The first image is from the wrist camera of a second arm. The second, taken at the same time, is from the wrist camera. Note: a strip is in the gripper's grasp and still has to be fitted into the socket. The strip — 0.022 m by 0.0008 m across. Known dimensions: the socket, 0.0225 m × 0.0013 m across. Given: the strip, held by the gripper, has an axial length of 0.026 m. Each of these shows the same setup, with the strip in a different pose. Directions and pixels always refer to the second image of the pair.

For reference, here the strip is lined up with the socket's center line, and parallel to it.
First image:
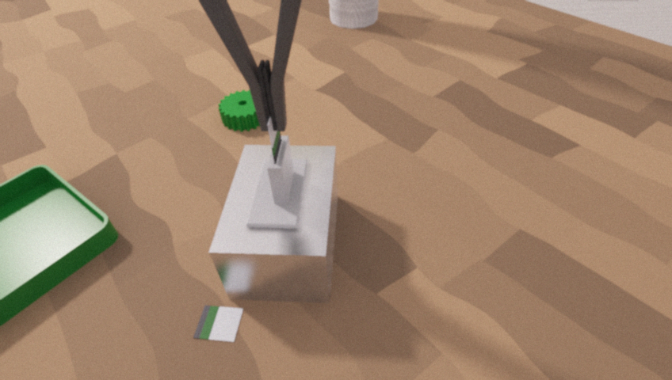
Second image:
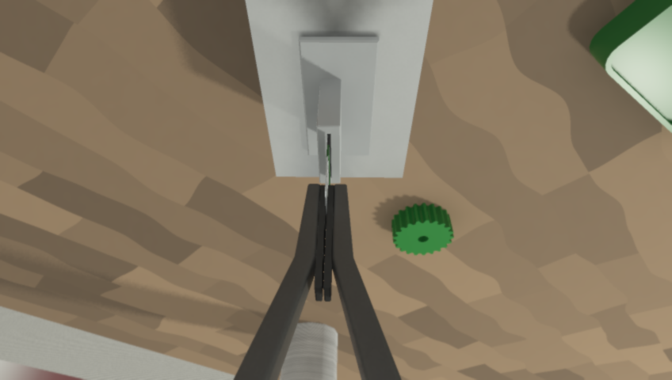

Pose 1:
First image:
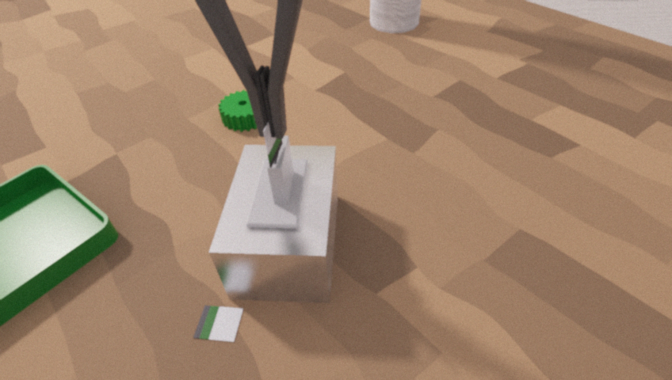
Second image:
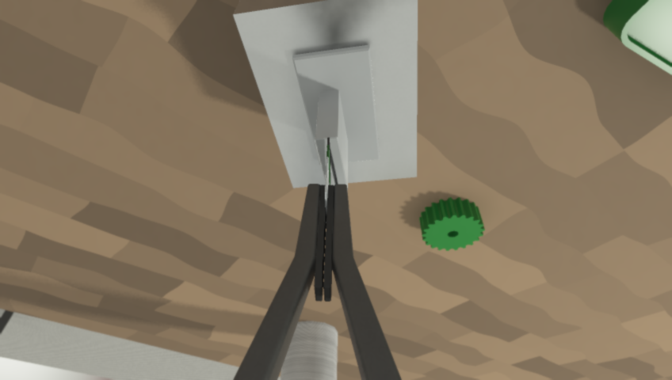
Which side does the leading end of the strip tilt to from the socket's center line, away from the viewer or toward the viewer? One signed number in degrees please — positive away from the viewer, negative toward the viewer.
0
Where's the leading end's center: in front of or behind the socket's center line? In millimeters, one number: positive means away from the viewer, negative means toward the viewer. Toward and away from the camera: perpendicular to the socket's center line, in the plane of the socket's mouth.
-5.7
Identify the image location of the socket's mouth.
[332, 167]
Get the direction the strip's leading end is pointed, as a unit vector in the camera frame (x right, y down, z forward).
[0.02, -0.74, 0.67]

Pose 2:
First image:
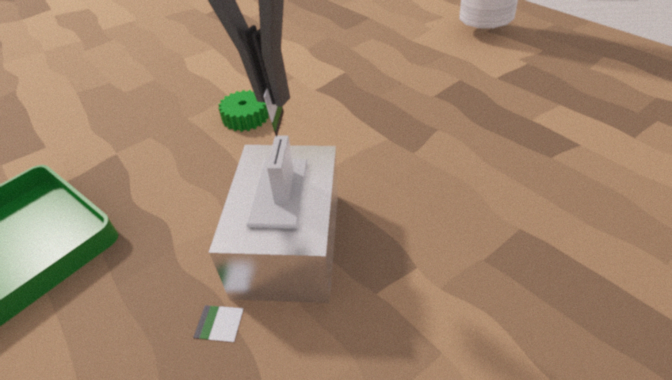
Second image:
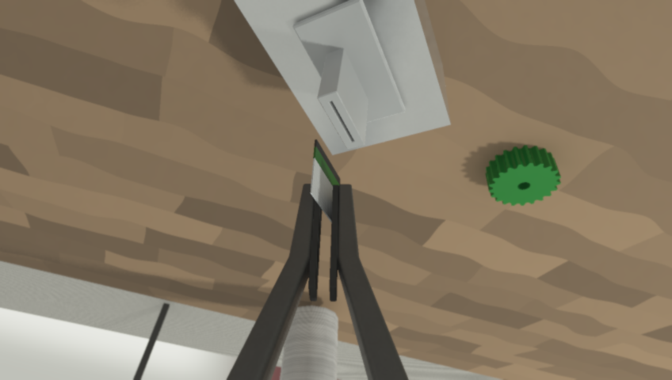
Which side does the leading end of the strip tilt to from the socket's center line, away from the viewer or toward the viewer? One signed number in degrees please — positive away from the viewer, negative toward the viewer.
4
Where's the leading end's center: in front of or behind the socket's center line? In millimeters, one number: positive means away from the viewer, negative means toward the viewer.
1.9
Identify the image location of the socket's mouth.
[342, 122]
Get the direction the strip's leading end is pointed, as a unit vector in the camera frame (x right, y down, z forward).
[0.02, -0.74, 0.68]

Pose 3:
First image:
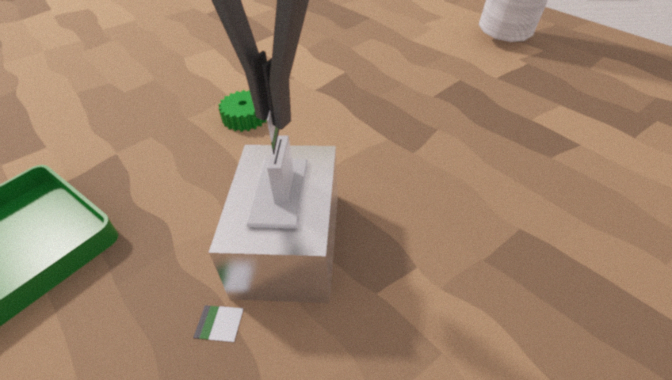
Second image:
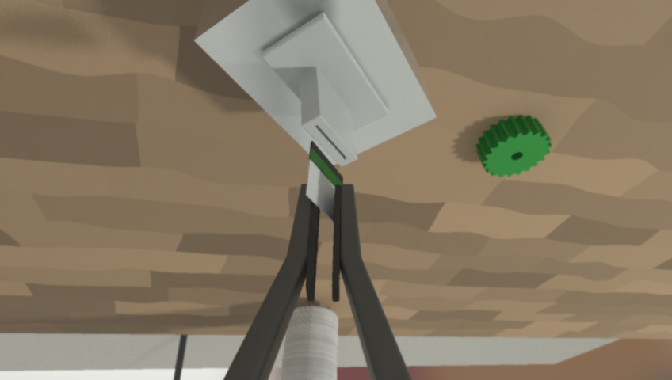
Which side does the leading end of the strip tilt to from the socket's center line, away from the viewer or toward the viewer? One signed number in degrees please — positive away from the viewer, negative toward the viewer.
5
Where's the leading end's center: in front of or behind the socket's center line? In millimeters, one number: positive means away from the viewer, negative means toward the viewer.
-1.6
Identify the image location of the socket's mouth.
[331, 143]
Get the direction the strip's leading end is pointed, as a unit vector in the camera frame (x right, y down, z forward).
[0.02, -0.74, 0.68]
